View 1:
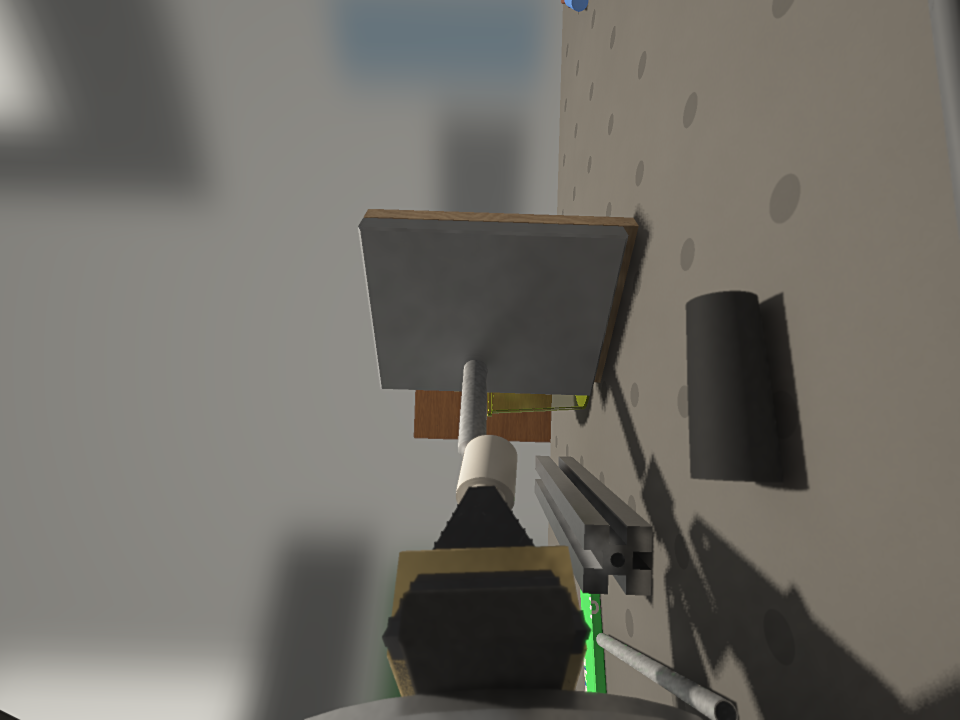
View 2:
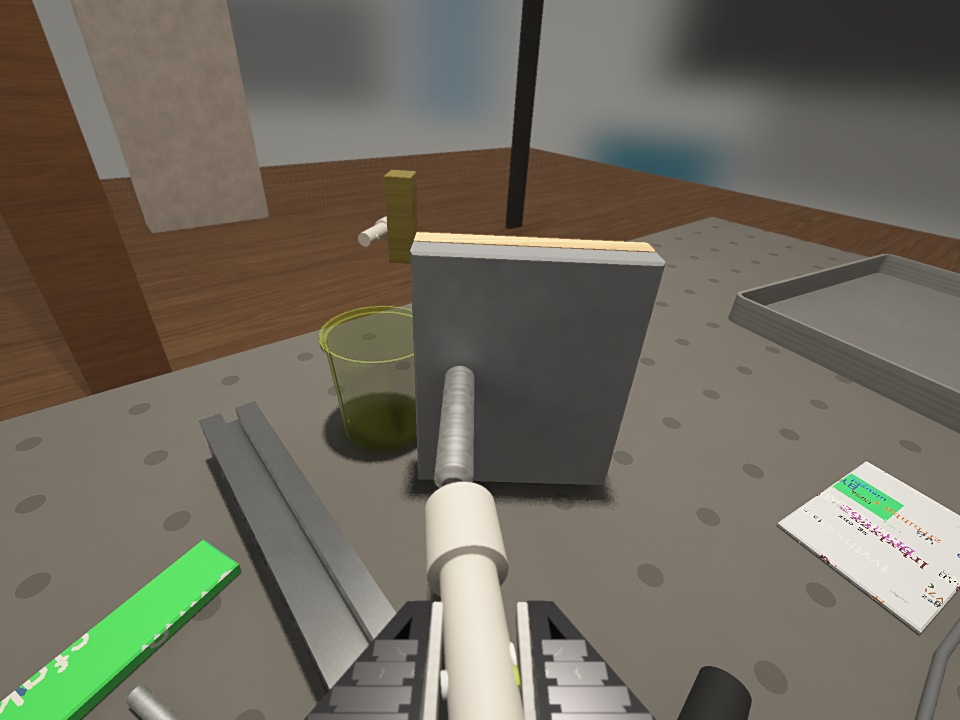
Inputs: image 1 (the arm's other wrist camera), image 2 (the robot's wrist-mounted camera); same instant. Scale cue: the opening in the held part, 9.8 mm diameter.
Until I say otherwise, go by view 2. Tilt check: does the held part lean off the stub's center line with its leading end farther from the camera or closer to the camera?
Farther
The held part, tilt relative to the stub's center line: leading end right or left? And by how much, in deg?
Left, 7 degrees
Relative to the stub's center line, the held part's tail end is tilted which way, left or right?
Right
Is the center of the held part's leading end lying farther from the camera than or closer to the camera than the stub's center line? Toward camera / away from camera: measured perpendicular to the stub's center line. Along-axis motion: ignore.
Farther
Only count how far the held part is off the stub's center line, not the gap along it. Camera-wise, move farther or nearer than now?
Nearer
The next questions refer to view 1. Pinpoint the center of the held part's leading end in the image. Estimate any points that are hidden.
x=491, y=455
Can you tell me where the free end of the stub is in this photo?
x=471, y=454
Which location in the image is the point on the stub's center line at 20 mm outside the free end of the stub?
x=469, y=509
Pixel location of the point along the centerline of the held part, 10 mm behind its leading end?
x=487, y=477
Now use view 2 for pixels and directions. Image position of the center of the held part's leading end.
x=459, y=508
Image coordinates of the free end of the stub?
x=453, y=485
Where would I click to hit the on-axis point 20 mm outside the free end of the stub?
x=448, y=563
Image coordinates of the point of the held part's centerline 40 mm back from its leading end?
x=482, y=691
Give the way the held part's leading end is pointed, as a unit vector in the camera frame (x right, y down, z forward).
[-0.13, -0.46, 0.88]
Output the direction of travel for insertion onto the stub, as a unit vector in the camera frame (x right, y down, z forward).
[0.00, -0.54, 0.84]
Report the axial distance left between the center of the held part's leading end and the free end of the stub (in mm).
1.4 mm
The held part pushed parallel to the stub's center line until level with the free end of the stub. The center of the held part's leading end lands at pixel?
x=460, y=503
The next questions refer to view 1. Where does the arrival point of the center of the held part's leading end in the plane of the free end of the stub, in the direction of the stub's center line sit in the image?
x=491, y=451
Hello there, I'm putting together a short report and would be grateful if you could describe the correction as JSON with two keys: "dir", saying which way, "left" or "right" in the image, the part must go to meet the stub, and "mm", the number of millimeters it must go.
{"dir": "left", "mm": 6.1}
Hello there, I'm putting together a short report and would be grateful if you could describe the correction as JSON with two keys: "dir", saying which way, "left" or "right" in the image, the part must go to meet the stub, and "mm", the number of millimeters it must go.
{"dir": "left", "mm": 6.1}
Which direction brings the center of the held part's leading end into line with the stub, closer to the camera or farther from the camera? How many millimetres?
Farther, 1.7 mm
